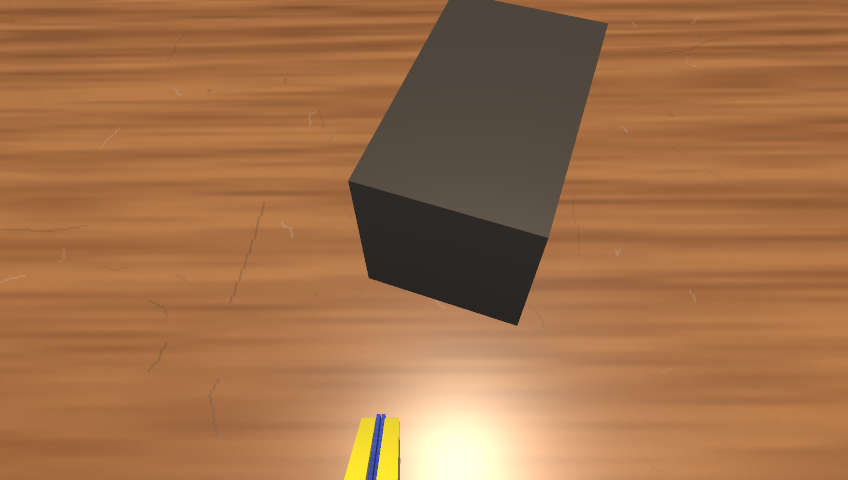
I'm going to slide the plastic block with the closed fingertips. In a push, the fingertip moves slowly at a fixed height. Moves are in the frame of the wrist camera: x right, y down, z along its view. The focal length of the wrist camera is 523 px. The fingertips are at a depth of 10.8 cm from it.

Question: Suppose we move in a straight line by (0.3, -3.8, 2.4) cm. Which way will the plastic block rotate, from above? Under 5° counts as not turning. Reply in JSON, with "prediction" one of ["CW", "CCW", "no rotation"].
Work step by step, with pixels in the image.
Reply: The push goes from (382, 432) to (402, 246).
In the image, it goes mostly up.
The center of mass is at (484, 155). Projected to the push's height, it's at (481, 175).
The push's line passes left of the center of mass.
Pushing up, left of the center of mass, turns it clockwise.
Answer: {"prediction": "CW"}

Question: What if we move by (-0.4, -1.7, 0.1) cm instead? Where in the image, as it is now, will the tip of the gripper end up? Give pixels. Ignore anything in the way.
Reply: (362, 351)

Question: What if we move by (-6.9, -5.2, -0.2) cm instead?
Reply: (39, 183)

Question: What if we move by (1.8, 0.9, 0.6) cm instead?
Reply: (465, 462)

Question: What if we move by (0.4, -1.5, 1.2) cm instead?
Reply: (401, 347)
